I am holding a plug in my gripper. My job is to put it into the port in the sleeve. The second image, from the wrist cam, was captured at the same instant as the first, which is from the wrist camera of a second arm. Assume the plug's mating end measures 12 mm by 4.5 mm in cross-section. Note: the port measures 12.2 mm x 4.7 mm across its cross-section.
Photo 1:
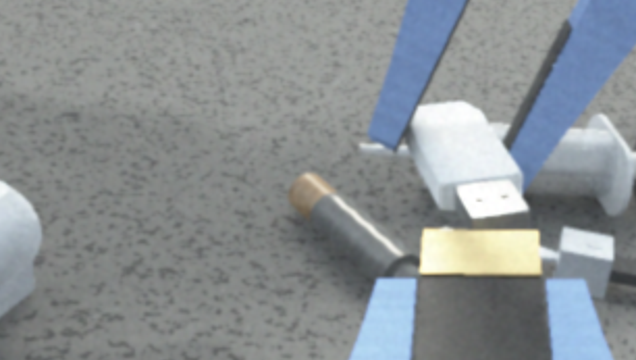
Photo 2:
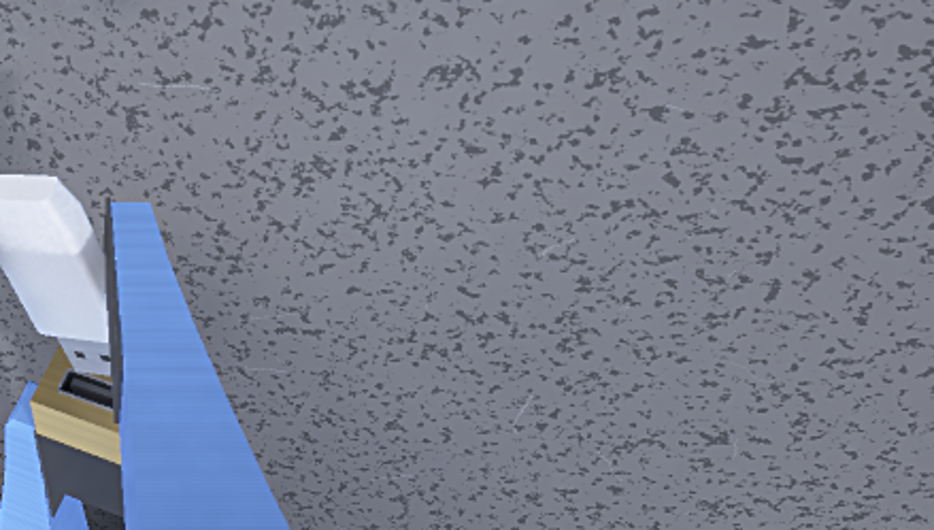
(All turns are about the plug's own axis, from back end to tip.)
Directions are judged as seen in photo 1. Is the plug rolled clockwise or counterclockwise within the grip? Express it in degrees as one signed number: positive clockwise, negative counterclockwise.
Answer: -26
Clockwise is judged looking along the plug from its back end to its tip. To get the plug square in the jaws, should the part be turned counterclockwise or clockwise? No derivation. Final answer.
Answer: Counterclockwise
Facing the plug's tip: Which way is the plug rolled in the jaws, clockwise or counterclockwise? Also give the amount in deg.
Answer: 26° counterclockwise
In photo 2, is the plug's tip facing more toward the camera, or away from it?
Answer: Away
